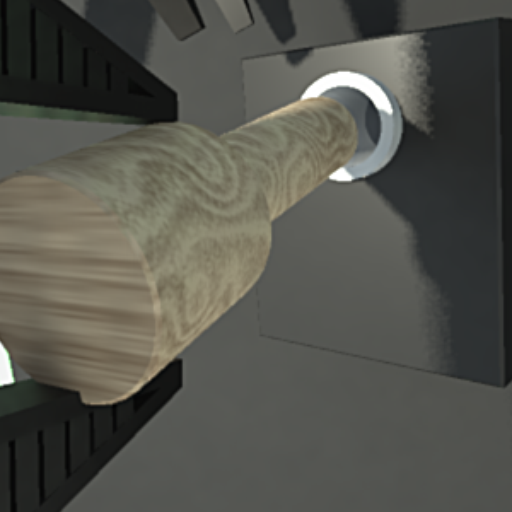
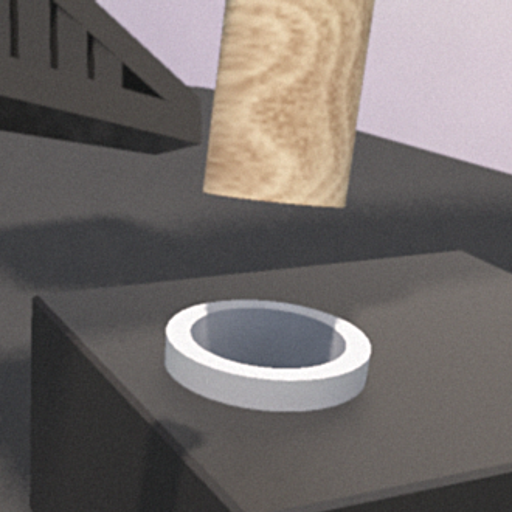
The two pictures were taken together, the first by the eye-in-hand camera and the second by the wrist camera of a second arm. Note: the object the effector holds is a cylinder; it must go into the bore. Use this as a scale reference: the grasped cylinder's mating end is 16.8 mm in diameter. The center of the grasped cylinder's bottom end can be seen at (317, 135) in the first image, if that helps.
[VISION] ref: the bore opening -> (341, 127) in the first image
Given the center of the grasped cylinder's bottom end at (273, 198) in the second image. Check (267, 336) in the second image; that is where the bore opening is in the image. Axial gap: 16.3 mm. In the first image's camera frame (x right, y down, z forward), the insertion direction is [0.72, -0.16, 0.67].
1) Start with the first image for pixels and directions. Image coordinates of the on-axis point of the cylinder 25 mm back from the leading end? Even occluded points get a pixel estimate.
(269, 164)

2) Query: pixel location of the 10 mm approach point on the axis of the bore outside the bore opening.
(318, 130)

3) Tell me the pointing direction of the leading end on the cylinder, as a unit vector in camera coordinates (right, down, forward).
[0.57, -0.29, 0.77]

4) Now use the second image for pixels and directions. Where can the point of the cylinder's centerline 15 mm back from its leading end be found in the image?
(290, 67)

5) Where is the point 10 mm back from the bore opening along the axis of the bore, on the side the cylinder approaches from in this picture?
(276, 259)

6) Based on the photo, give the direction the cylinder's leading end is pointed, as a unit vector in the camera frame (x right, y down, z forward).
[-0.10, 0.97, 0.23]

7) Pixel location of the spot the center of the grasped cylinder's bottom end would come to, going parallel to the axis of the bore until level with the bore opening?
(259, 325)

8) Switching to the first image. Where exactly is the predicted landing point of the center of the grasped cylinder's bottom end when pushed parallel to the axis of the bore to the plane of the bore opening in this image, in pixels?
(355, 129)

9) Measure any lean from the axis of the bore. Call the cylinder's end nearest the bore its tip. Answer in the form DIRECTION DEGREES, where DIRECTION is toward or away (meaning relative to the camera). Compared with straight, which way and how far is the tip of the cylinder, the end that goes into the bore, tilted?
away 9

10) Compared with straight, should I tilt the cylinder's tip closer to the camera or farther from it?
Closer to the camera.

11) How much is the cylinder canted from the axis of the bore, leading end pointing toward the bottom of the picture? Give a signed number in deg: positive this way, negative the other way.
-9

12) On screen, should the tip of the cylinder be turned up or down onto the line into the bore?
down

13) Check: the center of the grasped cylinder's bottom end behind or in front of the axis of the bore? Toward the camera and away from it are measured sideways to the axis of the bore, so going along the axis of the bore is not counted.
In front
